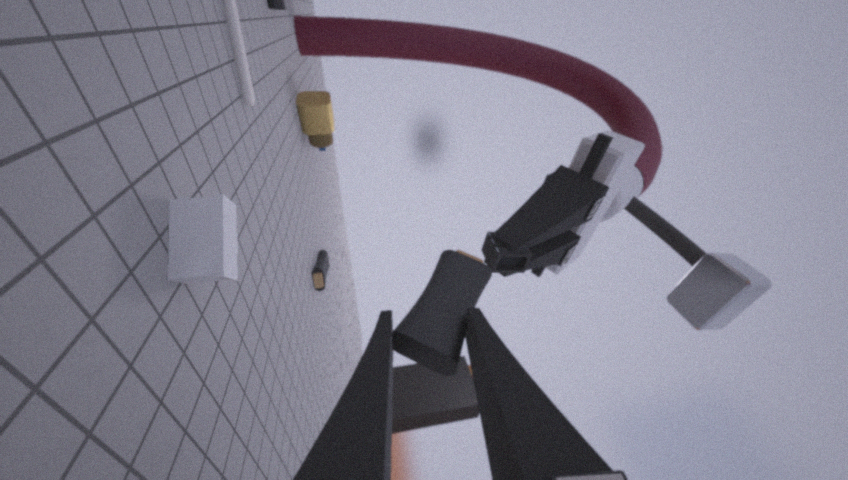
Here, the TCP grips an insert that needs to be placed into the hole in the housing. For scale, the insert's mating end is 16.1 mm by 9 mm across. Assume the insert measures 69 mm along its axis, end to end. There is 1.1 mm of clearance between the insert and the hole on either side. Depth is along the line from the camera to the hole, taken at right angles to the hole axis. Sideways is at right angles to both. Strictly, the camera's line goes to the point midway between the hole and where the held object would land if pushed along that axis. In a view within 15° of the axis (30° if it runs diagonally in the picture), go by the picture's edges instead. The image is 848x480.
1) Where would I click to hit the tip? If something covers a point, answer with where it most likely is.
(468, 260)
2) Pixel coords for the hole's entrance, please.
(511, 263)
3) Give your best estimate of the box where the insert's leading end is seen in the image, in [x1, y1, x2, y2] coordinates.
[453, 248, 483, 271]
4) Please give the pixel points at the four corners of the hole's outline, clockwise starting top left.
(500, 256), (528, 257), (522, 270), (495, 270)
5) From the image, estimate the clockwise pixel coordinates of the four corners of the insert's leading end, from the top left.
(457, 248), (483, 260), (478, 271), (453, 260)
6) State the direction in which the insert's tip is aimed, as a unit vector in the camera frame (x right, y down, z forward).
[0.36, -0.51, 0.78]
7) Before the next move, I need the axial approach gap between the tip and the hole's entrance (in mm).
8.5 mm
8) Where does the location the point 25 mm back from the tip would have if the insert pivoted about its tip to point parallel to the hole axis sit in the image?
(481, 293)
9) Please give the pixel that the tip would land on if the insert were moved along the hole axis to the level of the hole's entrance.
(464, 250)
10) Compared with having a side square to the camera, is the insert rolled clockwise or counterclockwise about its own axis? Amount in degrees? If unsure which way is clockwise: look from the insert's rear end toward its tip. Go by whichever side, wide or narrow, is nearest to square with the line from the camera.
counterclockwise, 3.3°
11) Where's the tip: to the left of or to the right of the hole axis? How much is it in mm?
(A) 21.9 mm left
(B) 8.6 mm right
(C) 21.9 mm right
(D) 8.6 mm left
A
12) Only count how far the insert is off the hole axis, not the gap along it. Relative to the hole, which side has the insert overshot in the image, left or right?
Left
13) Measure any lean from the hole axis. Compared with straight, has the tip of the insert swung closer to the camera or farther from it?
farther
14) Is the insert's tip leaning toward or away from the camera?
It's leaning away from the camera.
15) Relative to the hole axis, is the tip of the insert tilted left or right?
right
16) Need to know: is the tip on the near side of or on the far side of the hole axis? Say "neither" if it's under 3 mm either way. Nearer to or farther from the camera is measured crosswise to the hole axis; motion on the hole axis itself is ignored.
near side
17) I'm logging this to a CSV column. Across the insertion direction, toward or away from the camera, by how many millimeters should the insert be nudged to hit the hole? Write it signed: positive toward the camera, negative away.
-26.6
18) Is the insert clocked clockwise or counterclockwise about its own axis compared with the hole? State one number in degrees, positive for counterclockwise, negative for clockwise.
-4.0
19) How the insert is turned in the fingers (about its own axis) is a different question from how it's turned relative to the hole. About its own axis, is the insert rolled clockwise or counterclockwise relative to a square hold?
clockwise
